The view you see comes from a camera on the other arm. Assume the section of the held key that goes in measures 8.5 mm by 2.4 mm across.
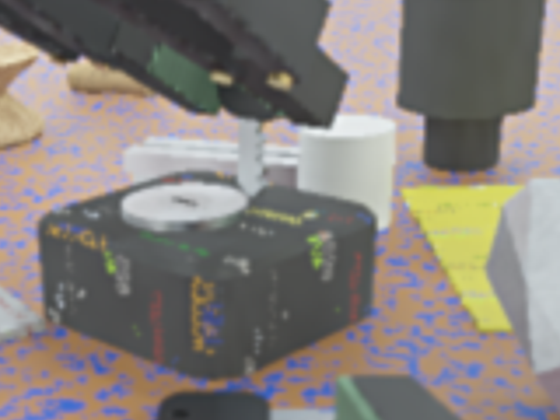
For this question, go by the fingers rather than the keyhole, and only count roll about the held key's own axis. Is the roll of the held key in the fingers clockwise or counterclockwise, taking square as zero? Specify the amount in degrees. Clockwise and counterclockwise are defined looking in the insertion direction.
Can't tell exactly from this view: somewhere between 12° clockwise and 36° counterclockwise. I'd look again from closer, or from another side.

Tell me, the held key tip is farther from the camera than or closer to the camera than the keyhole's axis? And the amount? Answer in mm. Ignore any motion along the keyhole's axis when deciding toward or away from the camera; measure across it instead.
Can't tell exactly from this view: probably between 7 mm closer and 6 mm farther. I'd look again from closer, or from another side.

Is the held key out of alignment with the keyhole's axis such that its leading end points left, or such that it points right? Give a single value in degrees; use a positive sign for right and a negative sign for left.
-1

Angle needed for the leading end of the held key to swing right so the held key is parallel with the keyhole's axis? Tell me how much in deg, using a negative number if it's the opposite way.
+1

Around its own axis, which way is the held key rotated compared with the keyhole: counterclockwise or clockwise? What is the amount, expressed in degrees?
Can't tell exactly from this view: somewhere between 44° clockwise and 4° counterclockwise. A closer look or another angle would help.

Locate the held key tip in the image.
(253, 194)

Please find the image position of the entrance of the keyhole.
(184, 201)

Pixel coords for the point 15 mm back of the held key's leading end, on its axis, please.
(253, 134)

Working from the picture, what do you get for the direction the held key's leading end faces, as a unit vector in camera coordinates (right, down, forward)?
[0.04, 0.93, 0.37]

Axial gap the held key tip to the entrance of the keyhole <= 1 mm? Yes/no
Yes

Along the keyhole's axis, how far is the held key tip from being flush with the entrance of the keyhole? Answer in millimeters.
0 mm

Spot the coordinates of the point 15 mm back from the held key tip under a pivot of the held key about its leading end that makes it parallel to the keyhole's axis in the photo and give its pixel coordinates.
(253, 135)

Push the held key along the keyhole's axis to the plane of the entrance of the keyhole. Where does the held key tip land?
(253, 194)
